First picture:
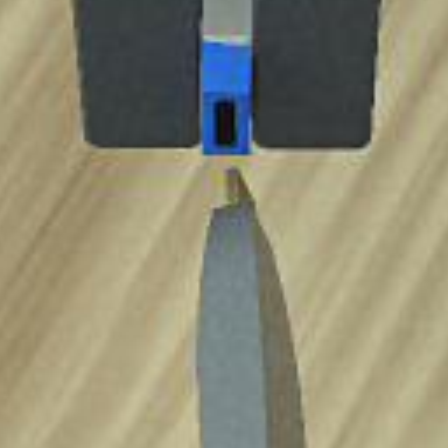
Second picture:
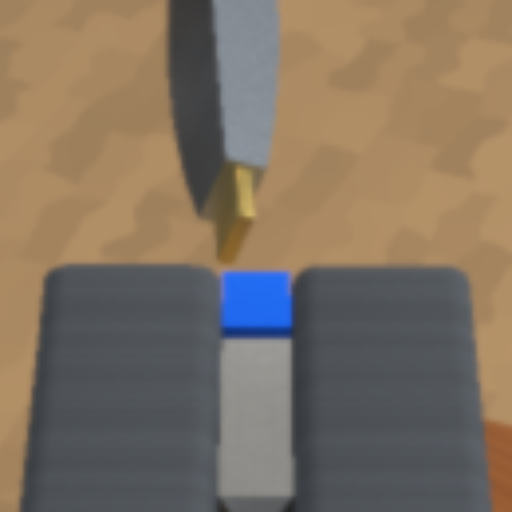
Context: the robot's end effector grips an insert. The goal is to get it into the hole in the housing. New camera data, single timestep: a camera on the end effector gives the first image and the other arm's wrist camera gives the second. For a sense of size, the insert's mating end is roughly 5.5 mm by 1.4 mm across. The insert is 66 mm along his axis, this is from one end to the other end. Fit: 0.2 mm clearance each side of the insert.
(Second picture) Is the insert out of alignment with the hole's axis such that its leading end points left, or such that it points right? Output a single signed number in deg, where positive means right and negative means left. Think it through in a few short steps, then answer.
Leading end at [235, 240]
30 mm back along its center line: [220, 8]
If it were straight, that would be at [239, 15]
The difference has a component of 18.6 px left
At about 11.52 px/mm, that's 18.6 / 11.52 = 1.6 mm
Its rear end leans asin(1.6 / 30) = 3° that way, so its leading end points right
Answer: 3
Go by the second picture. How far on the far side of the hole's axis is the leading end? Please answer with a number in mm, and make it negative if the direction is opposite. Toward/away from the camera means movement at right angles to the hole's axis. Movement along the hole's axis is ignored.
0.1
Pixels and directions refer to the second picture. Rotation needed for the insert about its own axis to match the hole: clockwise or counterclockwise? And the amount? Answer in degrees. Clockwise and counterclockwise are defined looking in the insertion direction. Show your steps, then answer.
Across its leading end, its midline runs from [227, 238] to [244, 242]
Matched to the hole, that would run from [226, 240] to [244, 240]
So it's rolled about 20° counterclockwise
Answer: Clockwise, 20 deg
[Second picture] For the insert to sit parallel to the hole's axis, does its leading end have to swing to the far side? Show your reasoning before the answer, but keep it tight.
Leading end at [235, 240]
30 mm back along its center line: [220, 8]
If it were straight, that would be at [239, 15]
The difference has a component of 7.5 px to the near side
At about 9.54 px/mm, that's 7.5 / 9.54 = 0.8 mm
Its rear end leans asin(0.8 / 30) = 2° that way, so its leading end points to the far side
Answer: No
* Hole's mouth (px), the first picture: [225, 124]
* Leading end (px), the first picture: [240, 186]
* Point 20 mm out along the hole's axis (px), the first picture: [220, 278]
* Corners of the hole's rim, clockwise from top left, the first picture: [216, 102], [233, 102], [234, 146], [216, 146]
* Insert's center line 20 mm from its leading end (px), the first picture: [248, 345]
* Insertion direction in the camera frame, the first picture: [0.02, -0.81, 0.59]
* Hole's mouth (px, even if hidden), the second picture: [256, 312]
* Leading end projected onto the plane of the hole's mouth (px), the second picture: [234, 313]
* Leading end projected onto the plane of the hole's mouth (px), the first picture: [241, 125]
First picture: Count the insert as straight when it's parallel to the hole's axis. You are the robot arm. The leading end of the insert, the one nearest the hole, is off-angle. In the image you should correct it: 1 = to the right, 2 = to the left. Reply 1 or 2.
1
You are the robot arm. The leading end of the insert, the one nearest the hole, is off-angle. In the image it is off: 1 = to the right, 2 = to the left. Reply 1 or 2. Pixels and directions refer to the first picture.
2
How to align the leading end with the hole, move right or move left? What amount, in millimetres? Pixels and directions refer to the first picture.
Left, 1.6 mm
